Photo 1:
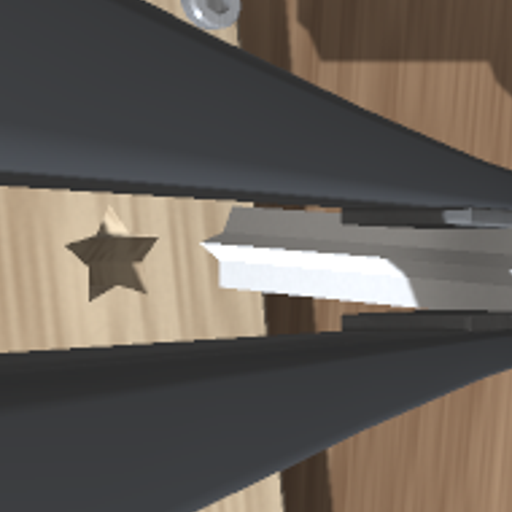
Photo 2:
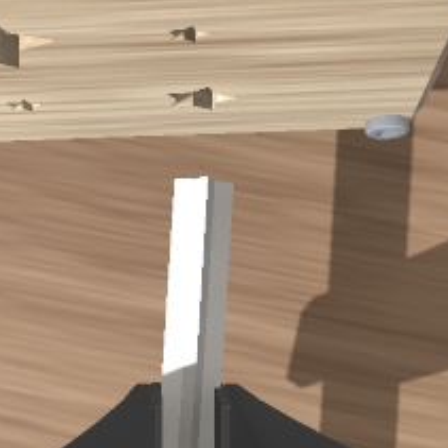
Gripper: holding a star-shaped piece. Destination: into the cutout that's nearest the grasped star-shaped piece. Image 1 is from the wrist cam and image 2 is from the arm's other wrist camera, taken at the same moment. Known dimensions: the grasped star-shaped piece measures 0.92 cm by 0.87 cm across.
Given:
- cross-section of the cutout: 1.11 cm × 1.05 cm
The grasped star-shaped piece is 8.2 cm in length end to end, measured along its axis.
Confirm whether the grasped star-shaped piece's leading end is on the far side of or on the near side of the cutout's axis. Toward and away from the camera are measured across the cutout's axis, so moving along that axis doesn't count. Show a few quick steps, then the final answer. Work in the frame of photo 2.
Photo 2: tip at (202,182), cutout at (198,99)
Photo 1: tip at (237,248), cutout at (114,256)
Let g be the gap along the axis, d the offset away from photo 2's camera, and s the offset to the right in photo 2
s ≈ 0.5 mm
In photo 2 it looks 12.6 mm out along the axis: 0.95 g + 0.31 d = 12.6
In photo 1 it looks 12.1 mm out along the axis: 0.54 g + 0.84 d - 0.02 s = 12.1
Solving: g = 10.8 mm, d = 7.5 mm
Final answer: Far side
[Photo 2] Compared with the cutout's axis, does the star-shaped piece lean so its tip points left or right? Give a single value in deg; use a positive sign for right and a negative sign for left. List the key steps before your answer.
Tip at (202,182)
30 mm back along its center line: (190,375)
If it were straight, that would be at (204,375)
The difference has a component of 13.6 px left
At about 6.5 px/mm, that's 13.6 / 6.5 = 2.1 mm
Its tail end leans asin(2.1 / 30) = 4° that way, so its tip points right
Final answer: +4
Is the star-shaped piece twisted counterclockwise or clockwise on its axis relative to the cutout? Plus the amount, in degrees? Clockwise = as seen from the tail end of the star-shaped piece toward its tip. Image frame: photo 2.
5° counterclockwise
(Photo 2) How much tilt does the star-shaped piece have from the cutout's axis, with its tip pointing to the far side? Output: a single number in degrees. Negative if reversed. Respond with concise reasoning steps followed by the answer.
If it were straight, the star-shaped piece would be seen about 76° from end-on
It's seen about 77° from end-on
Its tail end leans 77 - 76 = 1° to the far side, so its tip points to the near side
Final answer: -1
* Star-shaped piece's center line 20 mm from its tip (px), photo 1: (363,259)
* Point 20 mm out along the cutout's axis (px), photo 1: (233,254)
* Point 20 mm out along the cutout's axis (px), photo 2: (199,232)
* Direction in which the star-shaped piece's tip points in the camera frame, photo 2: [0.06, -1.00, 0.04]
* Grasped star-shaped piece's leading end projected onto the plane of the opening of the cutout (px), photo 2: (202,114)
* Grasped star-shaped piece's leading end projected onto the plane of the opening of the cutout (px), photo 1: (176,249)
